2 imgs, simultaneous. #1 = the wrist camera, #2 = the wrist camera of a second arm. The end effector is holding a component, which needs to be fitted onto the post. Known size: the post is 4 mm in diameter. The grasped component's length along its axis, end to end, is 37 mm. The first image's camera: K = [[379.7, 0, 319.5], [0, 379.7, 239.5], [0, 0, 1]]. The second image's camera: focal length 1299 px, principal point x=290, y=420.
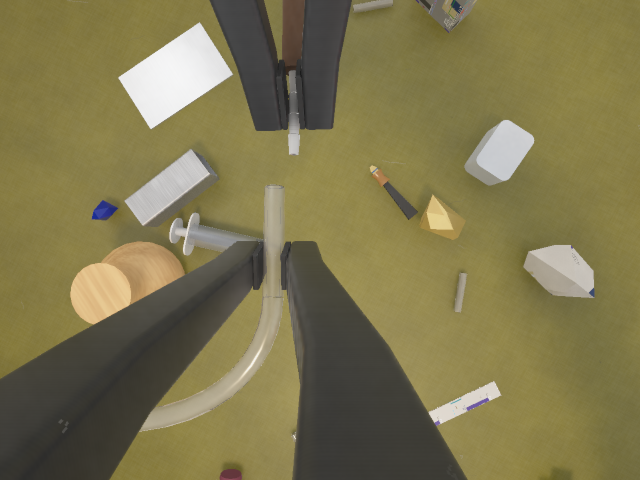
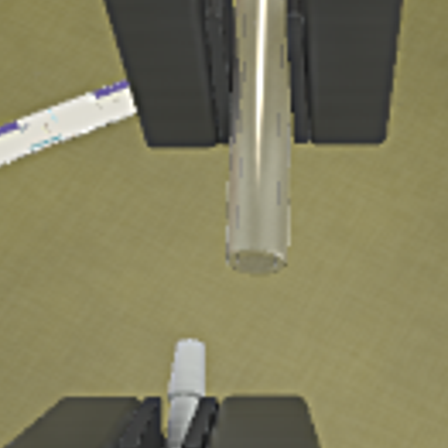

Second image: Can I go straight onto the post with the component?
Not yet. Tilt the component's rear end 9° away from the camera, pivoting on its leading end. Move the component 6.4 mm left and 0.6 mm away from the camera. Then slide it straight on.
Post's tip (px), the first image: x=293, y=154
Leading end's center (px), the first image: x=274, y=186
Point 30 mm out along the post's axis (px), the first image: x=292, y=243
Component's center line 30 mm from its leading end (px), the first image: x=273, y=275
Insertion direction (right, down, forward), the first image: [0.01, -1.00, -0.04]
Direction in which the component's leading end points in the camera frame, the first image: [0.00, -0.99, 0.11]
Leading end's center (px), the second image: x=256, y=263
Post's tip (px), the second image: x=191, y=346
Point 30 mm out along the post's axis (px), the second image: x=210, y=126
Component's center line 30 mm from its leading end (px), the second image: x=263, y=32
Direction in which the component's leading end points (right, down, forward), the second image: [-0.02, 0.95, -0.32]
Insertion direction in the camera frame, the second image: [-0.04, 0.89, -0.46]
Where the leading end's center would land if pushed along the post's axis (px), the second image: x=251, y=348
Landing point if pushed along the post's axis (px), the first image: x=274, y=154
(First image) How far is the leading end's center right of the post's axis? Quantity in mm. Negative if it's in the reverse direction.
-6.4
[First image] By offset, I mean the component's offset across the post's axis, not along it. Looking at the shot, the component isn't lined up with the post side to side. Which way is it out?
Left
